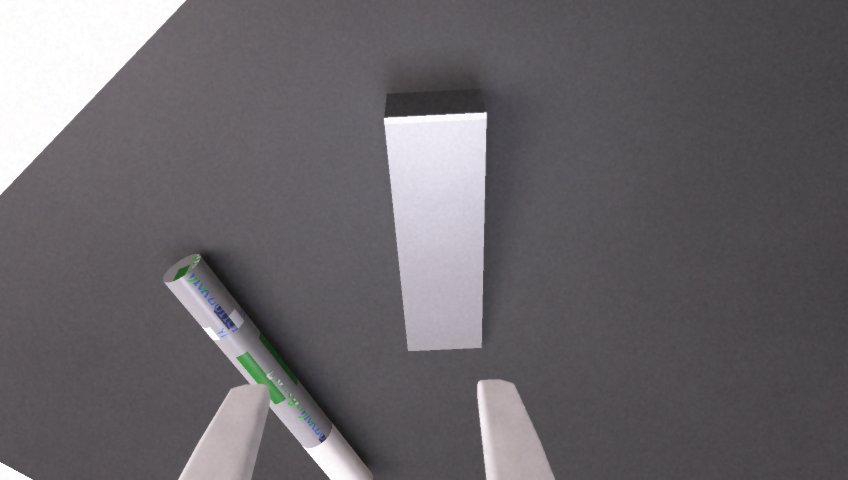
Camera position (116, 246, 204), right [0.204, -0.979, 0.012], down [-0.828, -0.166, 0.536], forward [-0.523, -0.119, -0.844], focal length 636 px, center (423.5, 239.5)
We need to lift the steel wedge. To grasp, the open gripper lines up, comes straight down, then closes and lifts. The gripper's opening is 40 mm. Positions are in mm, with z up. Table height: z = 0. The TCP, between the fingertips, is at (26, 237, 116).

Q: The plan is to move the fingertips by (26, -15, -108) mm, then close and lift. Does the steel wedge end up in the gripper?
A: No

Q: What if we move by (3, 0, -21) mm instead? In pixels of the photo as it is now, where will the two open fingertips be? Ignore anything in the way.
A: (289, 312) and (472, 309)

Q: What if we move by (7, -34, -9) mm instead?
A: (445, 361) and (641, 357)

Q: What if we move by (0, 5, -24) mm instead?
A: (268, 311) and (447, 307)

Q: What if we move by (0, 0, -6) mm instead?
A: (275, 369) and (474, 365)
